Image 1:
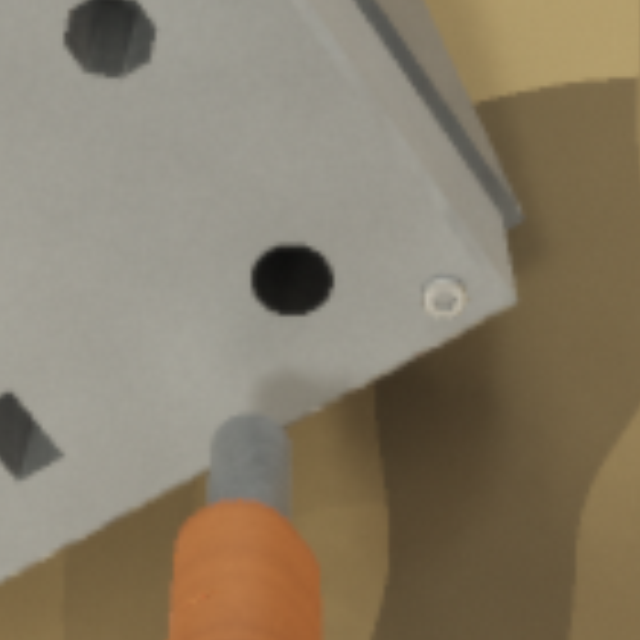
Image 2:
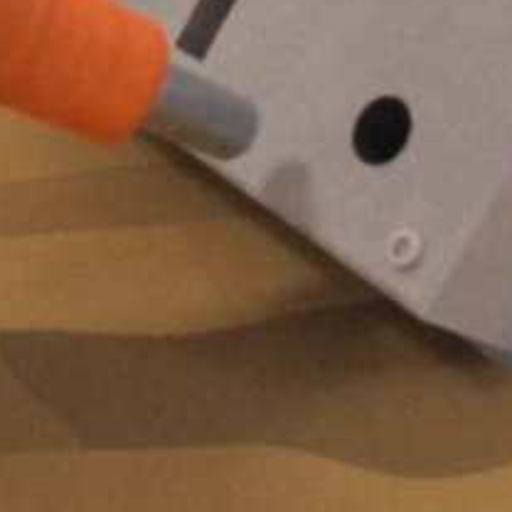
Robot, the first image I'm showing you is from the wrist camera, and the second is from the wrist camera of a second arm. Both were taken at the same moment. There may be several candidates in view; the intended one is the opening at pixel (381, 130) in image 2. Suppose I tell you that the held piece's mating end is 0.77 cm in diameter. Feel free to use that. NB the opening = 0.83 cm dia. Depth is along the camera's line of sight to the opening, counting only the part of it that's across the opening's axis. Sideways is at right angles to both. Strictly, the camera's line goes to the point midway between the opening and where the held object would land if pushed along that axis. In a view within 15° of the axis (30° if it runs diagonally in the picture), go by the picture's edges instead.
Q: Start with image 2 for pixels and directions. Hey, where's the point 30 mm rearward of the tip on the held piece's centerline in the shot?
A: [33, 42]
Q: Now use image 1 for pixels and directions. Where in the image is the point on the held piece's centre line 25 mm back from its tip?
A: [246, 618]
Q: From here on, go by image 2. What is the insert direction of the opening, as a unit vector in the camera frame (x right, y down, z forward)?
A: [0.60, 0.24, 0.76]
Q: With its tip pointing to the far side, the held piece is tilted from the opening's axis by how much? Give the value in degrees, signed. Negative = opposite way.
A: 1
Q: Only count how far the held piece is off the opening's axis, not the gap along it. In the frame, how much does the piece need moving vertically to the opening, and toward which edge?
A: 7.0 mm, toward the top edge
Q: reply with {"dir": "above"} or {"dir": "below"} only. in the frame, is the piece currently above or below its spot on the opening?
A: {"dir": "below"}
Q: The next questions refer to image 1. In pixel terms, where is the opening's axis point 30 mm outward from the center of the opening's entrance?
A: [287, 458]
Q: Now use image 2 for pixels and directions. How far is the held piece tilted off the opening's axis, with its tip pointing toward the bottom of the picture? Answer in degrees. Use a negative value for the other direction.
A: -1
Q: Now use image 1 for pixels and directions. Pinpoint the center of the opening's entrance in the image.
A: [291, 280]
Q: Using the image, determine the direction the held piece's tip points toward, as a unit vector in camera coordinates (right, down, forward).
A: [0.00, -0.39, 0.92]
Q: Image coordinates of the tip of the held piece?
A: [250, 444]
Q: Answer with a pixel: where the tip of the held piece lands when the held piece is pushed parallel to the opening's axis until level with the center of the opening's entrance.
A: [253, 383]
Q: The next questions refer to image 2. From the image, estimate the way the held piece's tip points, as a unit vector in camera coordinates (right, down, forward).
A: [0.59, 0.22, 0.77]
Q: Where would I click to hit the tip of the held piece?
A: [233, 128]
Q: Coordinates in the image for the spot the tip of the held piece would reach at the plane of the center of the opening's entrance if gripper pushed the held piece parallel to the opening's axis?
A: [293, 156]
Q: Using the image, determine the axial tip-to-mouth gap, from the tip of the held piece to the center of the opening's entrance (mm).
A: 10.8 mm
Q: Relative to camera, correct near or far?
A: Near
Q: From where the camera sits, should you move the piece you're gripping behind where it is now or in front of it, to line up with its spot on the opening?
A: In front
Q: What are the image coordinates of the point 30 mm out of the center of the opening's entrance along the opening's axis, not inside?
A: [203, 40]
